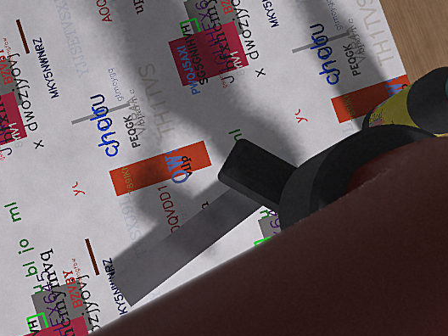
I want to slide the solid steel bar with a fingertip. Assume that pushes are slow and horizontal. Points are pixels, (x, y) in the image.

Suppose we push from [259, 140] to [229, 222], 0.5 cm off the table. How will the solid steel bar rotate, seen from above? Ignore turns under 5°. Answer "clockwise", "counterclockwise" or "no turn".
clockwise
